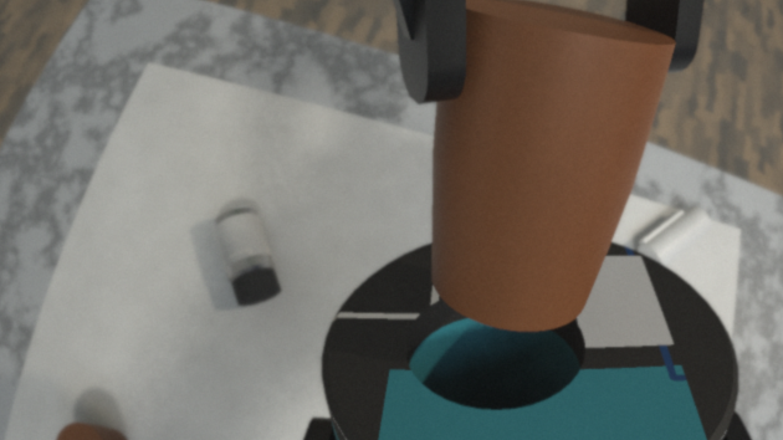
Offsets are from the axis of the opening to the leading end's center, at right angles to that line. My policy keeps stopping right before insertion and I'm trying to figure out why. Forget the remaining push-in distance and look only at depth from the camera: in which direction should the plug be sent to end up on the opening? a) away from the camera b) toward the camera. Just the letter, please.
b

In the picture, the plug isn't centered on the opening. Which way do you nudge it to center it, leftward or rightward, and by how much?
Leftward, 2 mm

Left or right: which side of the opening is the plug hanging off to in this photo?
right

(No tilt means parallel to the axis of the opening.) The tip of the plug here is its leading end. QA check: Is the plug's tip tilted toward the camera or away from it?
The tip is tilted 4° toward the camera.

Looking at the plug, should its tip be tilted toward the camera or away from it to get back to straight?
away

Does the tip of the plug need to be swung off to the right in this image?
Yes.

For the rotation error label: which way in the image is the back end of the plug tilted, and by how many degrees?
Right, 8°
